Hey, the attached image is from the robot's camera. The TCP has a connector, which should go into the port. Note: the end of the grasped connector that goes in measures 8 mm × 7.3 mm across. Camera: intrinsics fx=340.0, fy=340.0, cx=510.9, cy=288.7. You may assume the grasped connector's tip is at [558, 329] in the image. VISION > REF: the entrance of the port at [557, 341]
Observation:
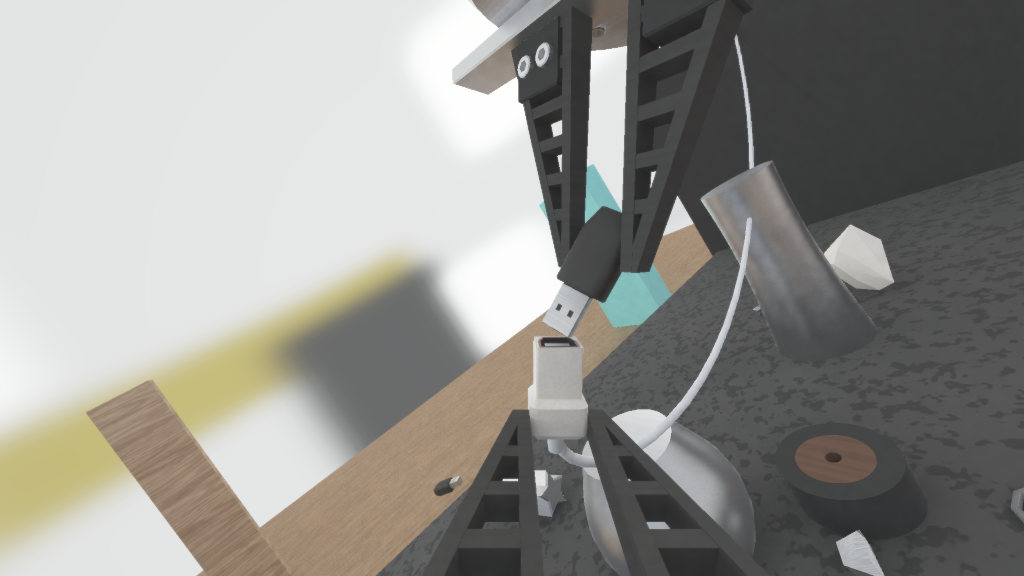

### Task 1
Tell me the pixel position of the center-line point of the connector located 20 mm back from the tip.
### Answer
[594, 264]
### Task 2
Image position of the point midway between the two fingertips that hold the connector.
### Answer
[599, 269]
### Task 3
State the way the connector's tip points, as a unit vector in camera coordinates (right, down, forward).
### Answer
[-0.46, 0.88, 0.09]
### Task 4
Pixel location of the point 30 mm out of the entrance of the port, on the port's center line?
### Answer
[559, 224]
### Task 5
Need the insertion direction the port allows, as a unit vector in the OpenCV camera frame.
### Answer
[0.00, 0.99, 0.13]
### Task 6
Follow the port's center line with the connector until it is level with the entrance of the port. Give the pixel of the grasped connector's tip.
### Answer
[558, 337]
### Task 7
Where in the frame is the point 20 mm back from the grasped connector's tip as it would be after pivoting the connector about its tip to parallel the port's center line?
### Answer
[559, 255]
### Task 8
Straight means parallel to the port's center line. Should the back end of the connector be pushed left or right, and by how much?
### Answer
Left, 27.2°
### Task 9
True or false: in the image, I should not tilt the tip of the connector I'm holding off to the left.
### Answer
True
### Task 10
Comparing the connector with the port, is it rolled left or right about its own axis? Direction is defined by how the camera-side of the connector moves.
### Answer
left
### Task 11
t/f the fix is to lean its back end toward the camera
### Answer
true
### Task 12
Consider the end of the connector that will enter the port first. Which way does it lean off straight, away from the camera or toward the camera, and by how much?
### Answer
Toward the camera, 5.5°
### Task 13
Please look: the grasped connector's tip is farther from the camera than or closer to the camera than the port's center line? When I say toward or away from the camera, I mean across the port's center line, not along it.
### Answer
farther
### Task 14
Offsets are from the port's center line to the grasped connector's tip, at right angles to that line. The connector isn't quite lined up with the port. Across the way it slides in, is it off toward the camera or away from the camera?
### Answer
away
